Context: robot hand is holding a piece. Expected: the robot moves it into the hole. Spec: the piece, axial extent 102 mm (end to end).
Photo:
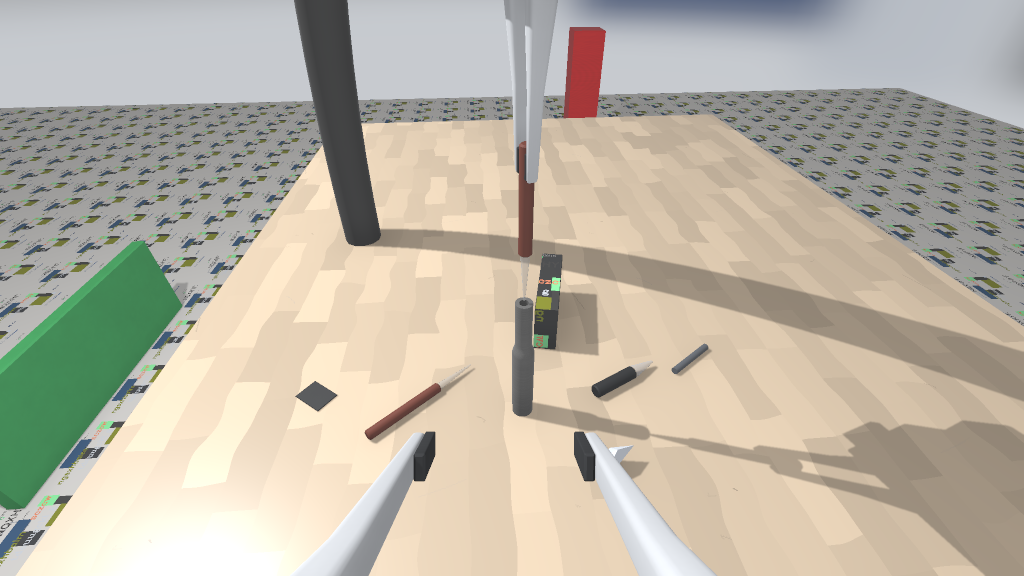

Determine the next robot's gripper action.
It's lined up and straight, so guide it straight in.

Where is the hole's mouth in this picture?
(524, 302)

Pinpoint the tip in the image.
(524, 300)

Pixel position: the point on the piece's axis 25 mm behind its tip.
(524, 268)

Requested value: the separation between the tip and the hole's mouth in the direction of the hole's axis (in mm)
2.3

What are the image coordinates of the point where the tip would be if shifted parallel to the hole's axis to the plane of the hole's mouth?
(524, 303)

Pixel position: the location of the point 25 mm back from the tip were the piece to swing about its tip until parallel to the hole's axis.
(524, 268)

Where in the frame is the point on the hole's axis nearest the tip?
(524, 300)

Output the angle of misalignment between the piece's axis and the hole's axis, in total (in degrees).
0
